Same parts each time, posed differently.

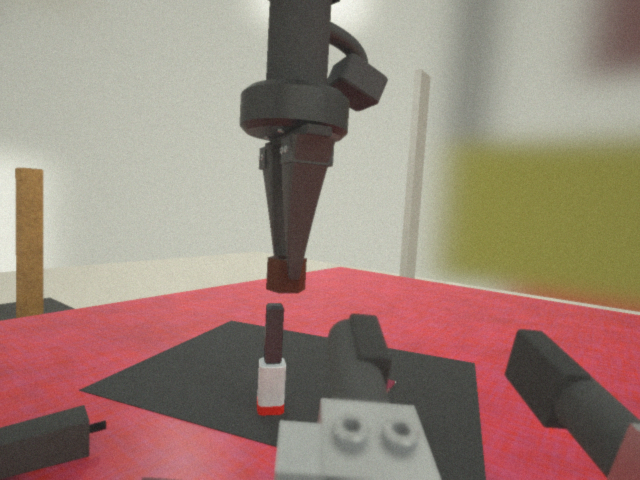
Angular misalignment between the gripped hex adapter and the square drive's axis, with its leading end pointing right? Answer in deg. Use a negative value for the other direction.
0

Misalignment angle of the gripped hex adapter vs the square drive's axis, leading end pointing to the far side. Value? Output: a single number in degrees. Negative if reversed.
0

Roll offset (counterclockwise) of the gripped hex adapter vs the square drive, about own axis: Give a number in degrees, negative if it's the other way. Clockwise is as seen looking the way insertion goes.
2

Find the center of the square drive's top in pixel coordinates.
(275, 304)

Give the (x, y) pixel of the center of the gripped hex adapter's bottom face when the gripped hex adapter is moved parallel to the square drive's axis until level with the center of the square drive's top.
(285, 304)

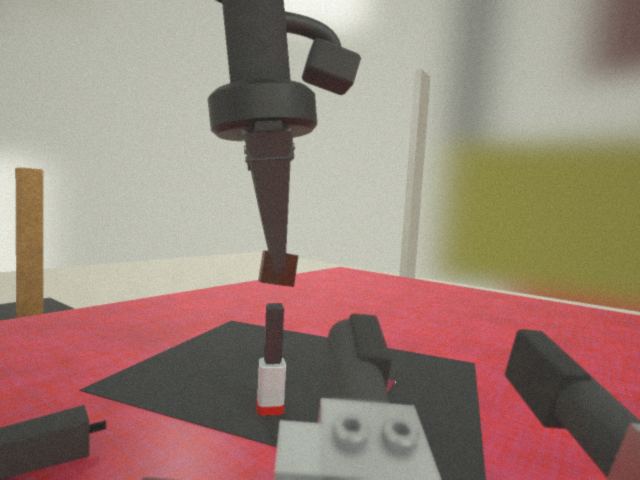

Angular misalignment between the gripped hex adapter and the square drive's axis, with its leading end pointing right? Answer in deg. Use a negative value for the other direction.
-6

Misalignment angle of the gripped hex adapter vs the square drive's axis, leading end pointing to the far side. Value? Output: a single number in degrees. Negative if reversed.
-10

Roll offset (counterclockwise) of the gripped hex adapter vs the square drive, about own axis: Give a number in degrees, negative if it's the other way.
-27

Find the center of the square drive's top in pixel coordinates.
(275, 304)

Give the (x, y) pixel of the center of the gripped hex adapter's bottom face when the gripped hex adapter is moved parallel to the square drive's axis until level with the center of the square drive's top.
(274, 302)

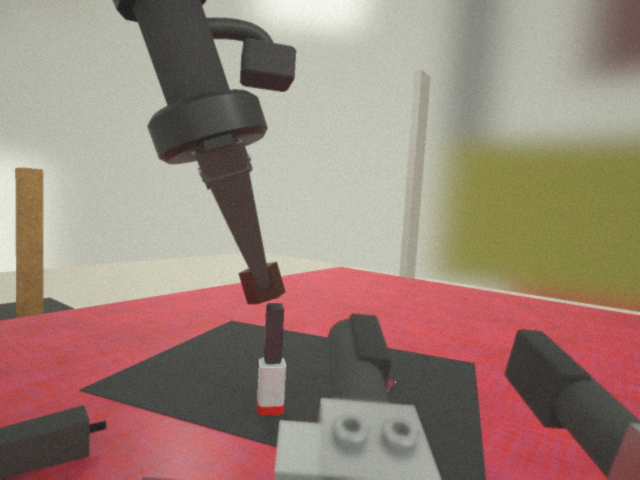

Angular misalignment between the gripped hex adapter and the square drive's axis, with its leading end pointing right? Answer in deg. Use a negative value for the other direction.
19

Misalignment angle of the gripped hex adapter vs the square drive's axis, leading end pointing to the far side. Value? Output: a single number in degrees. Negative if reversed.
-2

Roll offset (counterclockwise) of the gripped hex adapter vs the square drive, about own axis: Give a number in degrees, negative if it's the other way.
1

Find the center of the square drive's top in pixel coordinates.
(275, 304)

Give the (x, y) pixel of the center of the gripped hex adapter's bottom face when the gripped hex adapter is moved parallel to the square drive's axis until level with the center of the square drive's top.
(266, 304)

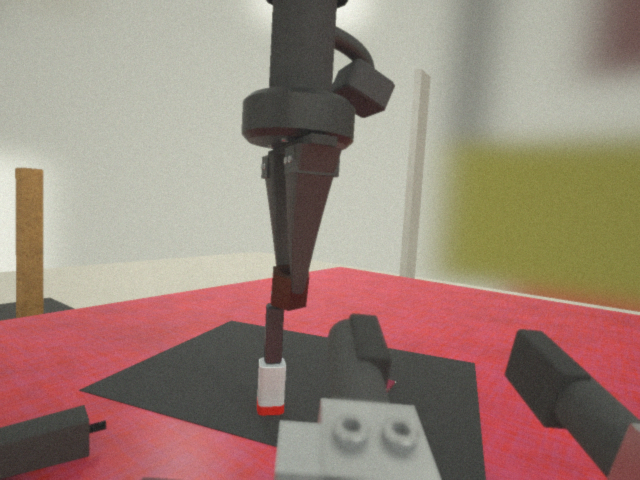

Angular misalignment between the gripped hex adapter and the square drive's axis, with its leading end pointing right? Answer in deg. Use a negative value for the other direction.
-2

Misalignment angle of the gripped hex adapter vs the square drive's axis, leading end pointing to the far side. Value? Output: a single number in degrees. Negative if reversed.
13

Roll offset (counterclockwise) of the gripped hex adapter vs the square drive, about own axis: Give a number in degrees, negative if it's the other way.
25

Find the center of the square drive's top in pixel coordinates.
(275, 304)

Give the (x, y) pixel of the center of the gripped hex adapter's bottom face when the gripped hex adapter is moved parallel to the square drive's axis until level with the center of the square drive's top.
(287, 307)

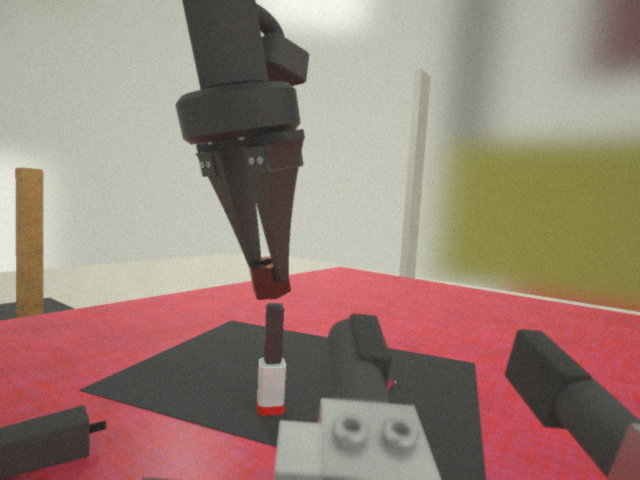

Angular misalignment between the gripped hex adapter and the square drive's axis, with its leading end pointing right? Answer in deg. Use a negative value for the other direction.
12

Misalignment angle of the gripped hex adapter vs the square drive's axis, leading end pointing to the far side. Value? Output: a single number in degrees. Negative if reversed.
10

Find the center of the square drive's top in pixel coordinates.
(275, 304)

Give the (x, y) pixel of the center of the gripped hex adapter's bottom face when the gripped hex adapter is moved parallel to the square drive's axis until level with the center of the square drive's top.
(271, 304)

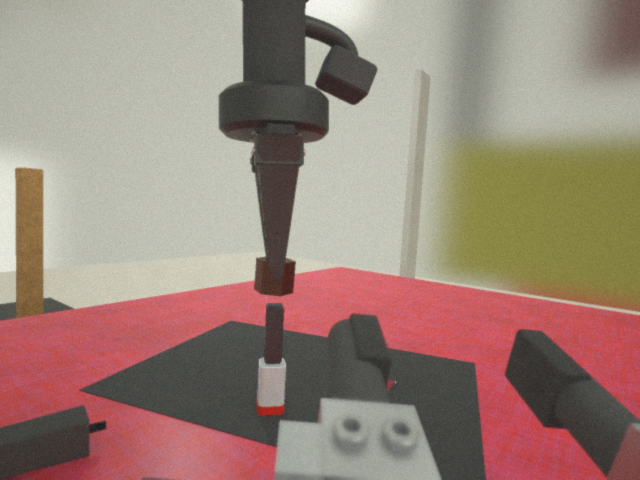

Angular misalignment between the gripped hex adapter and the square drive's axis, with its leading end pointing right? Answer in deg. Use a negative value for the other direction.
-2

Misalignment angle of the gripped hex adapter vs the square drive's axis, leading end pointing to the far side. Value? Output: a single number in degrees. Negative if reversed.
1

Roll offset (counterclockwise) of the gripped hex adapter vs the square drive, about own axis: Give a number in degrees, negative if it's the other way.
-13

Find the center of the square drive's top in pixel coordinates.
(275, 304)

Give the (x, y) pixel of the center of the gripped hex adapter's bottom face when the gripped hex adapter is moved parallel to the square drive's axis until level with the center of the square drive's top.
(272, 304)

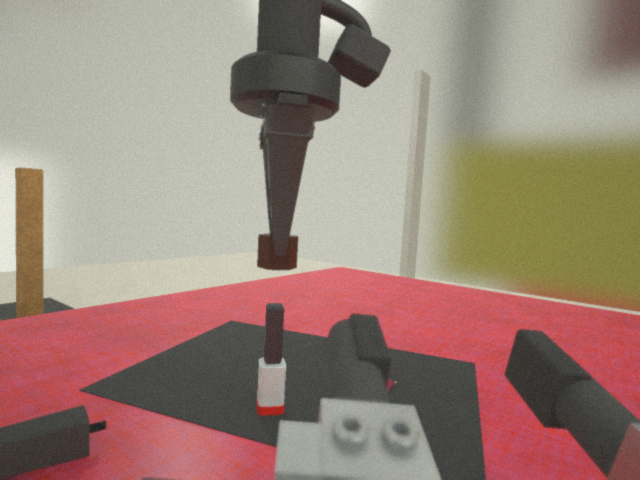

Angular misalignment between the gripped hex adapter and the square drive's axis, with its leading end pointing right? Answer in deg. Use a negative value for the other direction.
0

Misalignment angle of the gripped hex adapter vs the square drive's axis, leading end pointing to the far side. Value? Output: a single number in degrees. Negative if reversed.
0

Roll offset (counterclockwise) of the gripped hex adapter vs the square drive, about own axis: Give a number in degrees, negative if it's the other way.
0

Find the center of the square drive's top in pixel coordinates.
(275, 304)

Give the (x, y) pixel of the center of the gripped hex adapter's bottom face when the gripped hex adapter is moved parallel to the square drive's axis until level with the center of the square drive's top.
(275, 304)

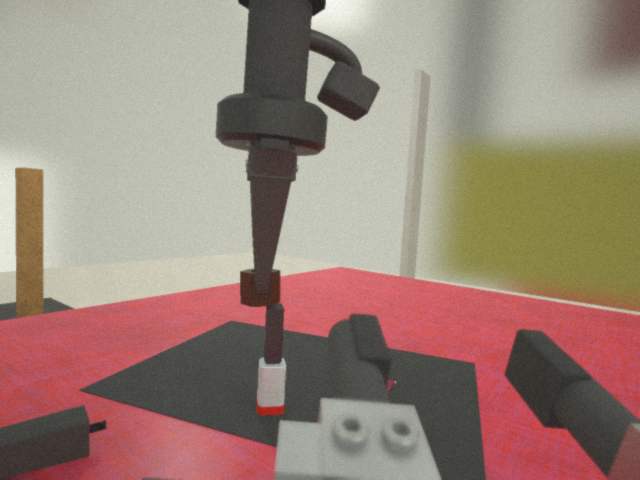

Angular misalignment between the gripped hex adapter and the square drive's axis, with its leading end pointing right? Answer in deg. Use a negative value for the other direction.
3

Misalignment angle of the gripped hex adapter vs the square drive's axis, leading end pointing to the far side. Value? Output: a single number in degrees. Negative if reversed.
-2

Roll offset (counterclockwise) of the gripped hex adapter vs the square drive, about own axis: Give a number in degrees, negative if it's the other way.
1

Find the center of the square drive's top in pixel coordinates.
(275, 304)

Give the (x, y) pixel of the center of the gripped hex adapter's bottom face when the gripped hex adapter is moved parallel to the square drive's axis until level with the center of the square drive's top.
(260, 304)
